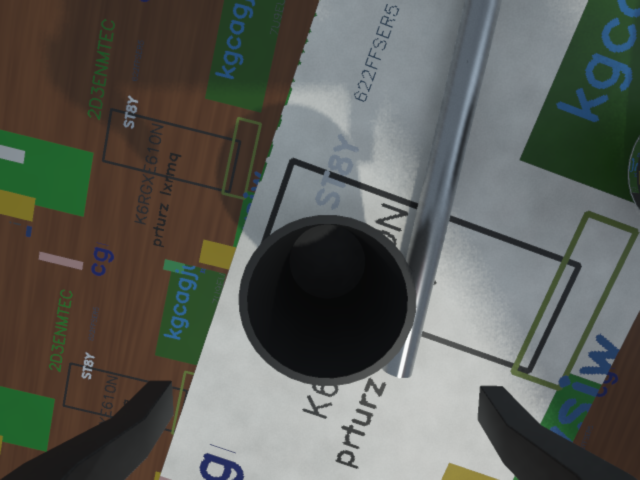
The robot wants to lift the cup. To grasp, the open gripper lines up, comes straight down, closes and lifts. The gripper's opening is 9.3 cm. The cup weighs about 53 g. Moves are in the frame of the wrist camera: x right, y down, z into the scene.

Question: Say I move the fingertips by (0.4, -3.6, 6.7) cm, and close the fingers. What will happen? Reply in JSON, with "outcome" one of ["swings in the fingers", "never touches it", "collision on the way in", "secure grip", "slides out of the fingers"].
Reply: {"outcome": "secure grip"}

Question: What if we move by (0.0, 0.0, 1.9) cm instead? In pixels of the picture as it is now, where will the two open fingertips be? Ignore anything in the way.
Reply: (191, 378) and (458, 382)

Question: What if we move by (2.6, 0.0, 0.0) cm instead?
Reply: (258, 398) and (564, 403)

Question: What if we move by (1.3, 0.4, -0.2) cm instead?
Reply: (212, 412) and (522, 417)

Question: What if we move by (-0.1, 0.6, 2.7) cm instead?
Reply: (195, 387) and (450, 391)

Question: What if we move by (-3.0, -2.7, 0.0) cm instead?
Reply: (73, 309) and (377, 313)

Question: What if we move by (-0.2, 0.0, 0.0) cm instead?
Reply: (164, 397) and (470, 402)
